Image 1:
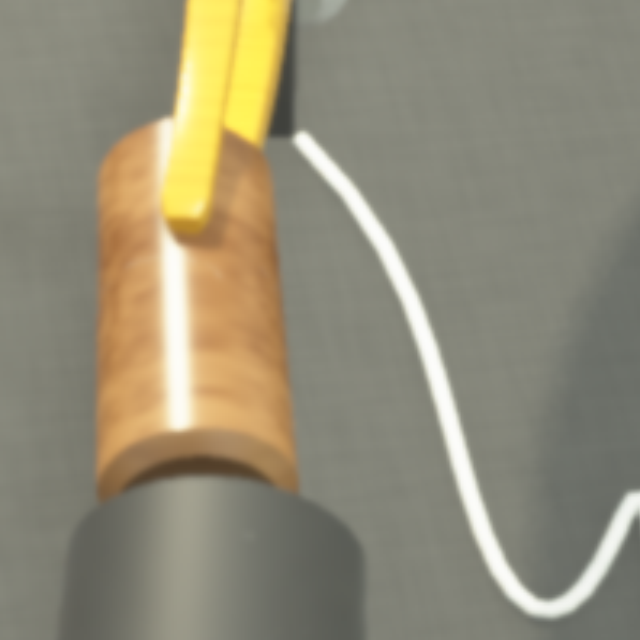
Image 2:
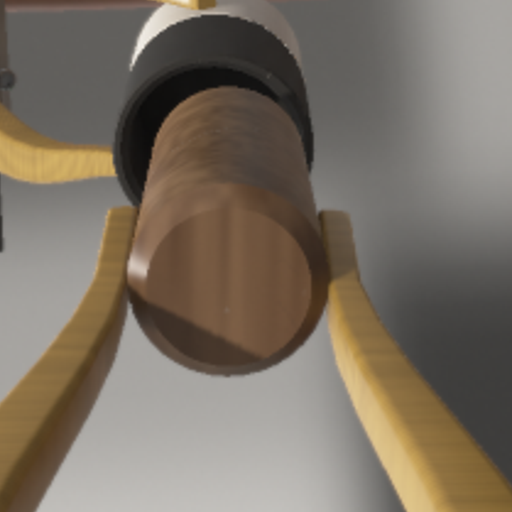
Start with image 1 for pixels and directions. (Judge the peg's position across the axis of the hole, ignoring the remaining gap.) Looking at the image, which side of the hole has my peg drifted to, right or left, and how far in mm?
Left, 2.2 mm

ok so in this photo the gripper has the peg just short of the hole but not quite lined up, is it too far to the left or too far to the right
too far to the left

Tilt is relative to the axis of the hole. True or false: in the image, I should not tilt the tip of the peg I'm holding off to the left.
False

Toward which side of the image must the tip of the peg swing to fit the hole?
Left

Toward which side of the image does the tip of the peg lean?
Right

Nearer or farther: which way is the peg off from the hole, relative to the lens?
Farther
